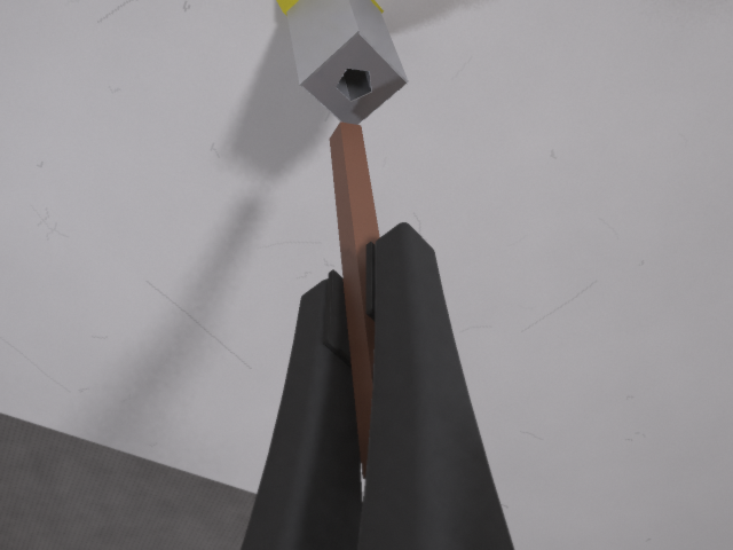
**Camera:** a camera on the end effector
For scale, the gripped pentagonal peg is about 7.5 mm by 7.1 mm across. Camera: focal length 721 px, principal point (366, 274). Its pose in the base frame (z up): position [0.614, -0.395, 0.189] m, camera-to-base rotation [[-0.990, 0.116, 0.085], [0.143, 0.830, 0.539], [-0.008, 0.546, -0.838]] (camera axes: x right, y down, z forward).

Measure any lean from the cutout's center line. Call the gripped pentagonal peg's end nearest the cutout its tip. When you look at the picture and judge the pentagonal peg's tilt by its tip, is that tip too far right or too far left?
The tip is too far right.

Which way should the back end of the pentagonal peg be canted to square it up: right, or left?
It should be canted right.

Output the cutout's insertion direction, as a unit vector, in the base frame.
[0.13, -0.20, -0.97]

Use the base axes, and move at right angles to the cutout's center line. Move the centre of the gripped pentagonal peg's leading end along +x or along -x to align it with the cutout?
-x

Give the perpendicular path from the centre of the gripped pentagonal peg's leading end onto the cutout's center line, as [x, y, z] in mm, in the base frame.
[-3.9, -7.7, 1.1]

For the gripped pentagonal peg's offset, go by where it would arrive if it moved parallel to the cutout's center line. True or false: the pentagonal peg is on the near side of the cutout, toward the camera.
False

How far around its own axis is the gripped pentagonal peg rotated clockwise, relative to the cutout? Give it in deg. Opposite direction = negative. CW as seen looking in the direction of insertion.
1

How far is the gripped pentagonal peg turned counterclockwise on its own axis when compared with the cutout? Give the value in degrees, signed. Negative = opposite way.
-1

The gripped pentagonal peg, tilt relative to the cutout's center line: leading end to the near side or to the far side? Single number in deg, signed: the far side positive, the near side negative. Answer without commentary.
3

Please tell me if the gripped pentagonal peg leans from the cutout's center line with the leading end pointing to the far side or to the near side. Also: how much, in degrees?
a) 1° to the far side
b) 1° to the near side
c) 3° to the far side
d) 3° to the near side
c

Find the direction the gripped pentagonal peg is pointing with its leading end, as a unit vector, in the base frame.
[0.08, -0.15, -0.99]
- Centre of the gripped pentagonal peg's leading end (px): (347, 135)
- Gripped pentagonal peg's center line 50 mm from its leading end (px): (368, 293)
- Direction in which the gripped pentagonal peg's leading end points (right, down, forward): [-0.09, -0.66, 0.75]
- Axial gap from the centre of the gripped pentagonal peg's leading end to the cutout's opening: 6.8 mm
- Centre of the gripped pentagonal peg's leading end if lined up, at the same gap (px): (359, 100)
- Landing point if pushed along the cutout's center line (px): (343, 119)
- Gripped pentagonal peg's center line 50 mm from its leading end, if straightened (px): (388, 301)
